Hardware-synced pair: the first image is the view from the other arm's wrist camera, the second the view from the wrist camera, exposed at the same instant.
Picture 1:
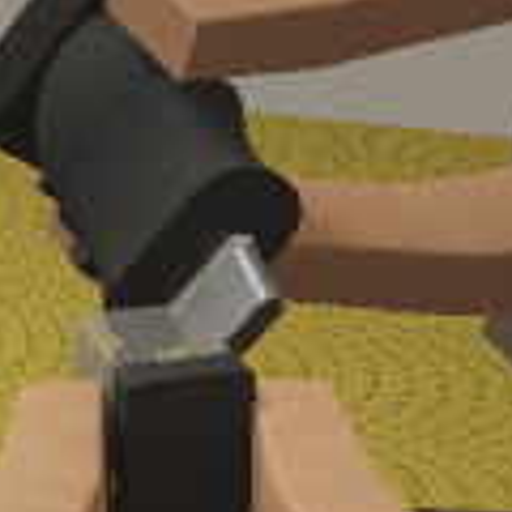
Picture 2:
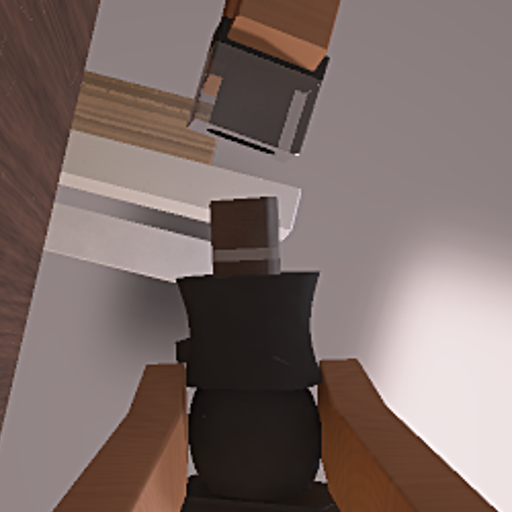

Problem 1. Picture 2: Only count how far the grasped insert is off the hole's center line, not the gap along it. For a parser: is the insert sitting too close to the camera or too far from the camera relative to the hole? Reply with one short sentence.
It is too close to the camera.

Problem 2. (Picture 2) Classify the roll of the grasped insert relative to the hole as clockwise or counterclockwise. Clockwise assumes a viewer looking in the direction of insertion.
Counterclockwise

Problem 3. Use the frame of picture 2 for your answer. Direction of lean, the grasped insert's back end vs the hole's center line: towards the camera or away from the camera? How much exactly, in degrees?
Away, 5.1°

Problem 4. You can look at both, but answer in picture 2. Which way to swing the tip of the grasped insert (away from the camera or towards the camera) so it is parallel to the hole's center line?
Away

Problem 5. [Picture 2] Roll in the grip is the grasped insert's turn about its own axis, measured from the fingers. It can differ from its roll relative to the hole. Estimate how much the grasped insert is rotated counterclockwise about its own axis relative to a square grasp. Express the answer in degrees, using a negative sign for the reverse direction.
24.3

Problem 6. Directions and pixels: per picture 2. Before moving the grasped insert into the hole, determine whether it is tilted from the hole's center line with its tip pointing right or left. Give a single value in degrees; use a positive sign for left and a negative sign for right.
20.4

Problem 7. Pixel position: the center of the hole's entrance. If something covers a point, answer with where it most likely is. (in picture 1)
[132, 409]

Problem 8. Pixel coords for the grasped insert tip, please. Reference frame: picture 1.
[242, 340]

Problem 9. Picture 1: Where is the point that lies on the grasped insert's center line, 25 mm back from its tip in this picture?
[185, 230]

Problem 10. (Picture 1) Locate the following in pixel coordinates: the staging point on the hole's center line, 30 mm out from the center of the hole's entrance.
[73, 330]

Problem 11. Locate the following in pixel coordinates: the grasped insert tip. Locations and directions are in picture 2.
[243, 198]

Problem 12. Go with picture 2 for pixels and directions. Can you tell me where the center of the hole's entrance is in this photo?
[241, 141]

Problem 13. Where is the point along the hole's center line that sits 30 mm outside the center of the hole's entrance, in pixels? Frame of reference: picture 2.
[205, 258]

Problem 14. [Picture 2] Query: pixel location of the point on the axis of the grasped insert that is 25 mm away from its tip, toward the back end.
[247, 308]

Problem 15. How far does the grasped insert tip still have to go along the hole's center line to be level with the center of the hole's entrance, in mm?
15.8 mm

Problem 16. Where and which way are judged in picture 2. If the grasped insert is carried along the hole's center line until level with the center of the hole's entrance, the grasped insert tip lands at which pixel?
[264, 130]

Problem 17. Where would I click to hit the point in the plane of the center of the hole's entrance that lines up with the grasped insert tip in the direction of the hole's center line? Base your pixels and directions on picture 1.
[283, 381]

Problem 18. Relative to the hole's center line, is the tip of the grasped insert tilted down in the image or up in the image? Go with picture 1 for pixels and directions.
Down
